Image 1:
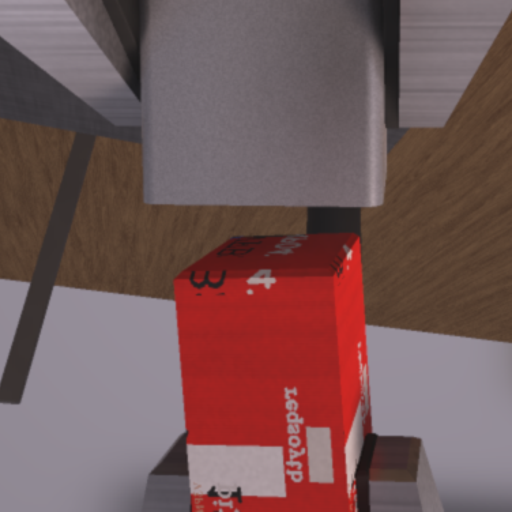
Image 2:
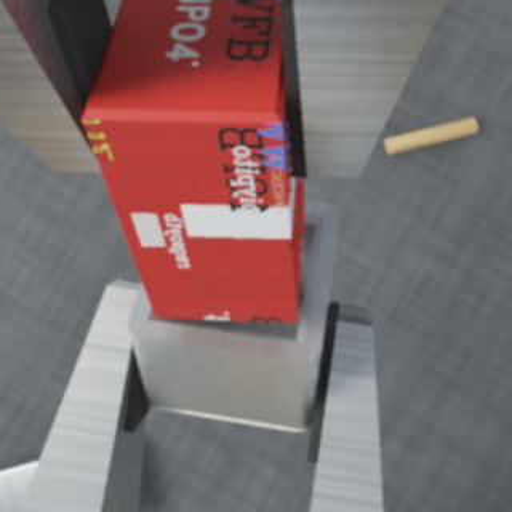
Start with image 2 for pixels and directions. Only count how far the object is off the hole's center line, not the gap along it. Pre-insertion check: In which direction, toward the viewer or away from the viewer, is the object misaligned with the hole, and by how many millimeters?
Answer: Toward the viewer, 4.9 mm

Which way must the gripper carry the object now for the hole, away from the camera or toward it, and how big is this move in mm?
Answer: Away from the camera, 4.9 mm.

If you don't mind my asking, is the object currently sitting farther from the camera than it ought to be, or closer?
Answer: closer

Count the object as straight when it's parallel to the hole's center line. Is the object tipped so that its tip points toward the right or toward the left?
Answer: Its tip points toward the right.

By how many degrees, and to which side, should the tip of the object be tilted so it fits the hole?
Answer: 4.1° to the left

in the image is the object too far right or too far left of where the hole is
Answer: too far left

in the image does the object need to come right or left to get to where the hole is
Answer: right

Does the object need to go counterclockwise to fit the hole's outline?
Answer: No

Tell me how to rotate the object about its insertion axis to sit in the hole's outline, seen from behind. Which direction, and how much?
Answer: Clockwise, 5.5 degrees
